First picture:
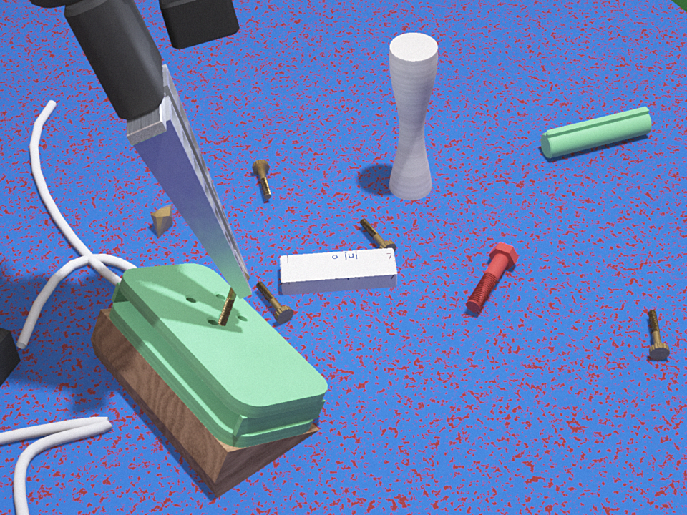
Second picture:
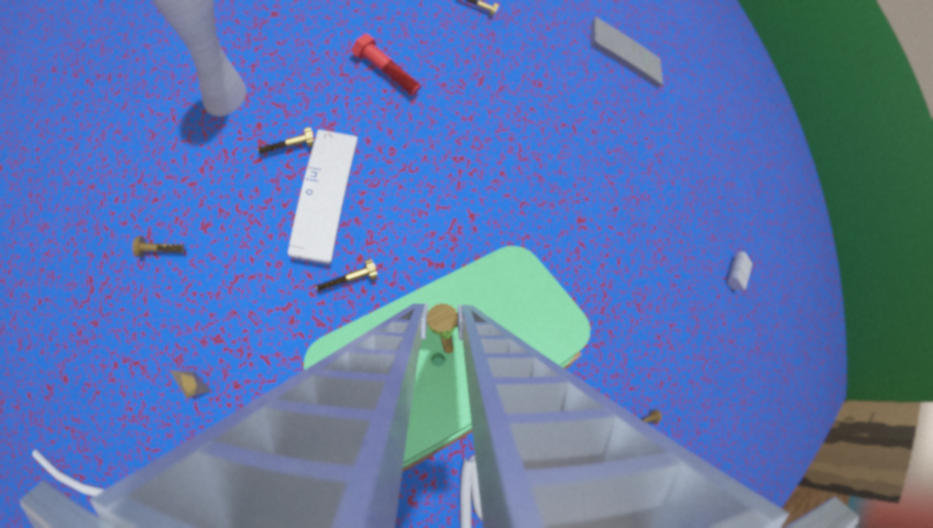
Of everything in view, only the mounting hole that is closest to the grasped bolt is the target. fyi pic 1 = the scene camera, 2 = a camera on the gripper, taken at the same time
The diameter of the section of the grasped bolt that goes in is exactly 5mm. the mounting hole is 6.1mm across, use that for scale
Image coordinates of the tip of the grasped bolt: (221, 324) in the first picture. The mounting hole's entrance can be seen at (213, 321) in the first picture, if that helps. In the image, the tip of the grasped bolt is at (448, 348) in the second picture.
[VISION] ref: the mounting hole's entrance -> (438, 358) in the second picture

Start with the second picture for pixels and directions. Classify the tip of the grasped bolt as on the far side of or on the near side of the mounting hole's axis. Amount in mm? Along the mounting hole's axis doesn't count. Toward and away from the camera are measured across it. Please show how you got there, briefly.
The second picture: leading end at (448, 348), mounting hole at (438, 358)
The first picture: leading end at (221, 324), mounting hole at (213, 321)
Let g be the gap along the axis, d the offset away from the second picture's camera, and s the offset to the right in the second picture
s ≈ 4.4 mm
In the second picture it looks 4.3 mm out along the axis: 0.33 g + 0.94 d - 0.04 s = 4.3
In the first picture it looks 0.1 mm out along the axis: 0.87 g + 0.12 d - 0.48 s = 0.1
Solving: g = 2.0 mm, d = 4.1 mm
Final answer: 4.1 mm to the far side

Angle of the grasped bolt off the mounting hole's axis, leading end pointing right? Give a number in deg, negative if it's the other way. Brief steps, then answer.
Leading end at (448, 348)
30 mm back along its center line: (442, 320)
If it were straight, that would be at (450, 320)
The difference has a component of 7.9 px left
At about 2.66 px/mm, that's 7.9 / 2.66 = 3.0 mm
Its tail end leans asin(3.0 / 30) = 6° that way, so its leading end points right
Final answer: +6

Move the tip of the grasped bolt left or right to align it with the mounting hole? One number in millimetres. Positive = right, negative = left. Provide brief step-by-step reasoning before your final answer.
Leading end at (448, 348), mounting hole at (438, 358)
Gap along the axis ≈ 2.0 mm
Pushed straight in, it lands at (448, 350)
Its miss has a component of 9.8 px right
Scale that way ≈ 2.22 px/mm
Offset = 9.8 / 2.22 = 4.4 mm
Final answer: -4.4
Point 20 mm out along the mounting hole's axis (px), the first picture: (224, 292)
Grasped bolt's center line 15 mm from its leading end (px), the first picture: (229, 301)
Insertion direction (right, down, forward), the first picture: [-0.36, 0.83, 0.42]
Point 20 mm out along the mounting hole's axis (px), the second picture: (438, 341)
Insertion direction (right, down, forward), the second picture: [-0.07, 0.56, 0.83]
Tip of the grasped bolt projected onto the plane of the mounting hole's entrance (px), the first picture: (220, 327)
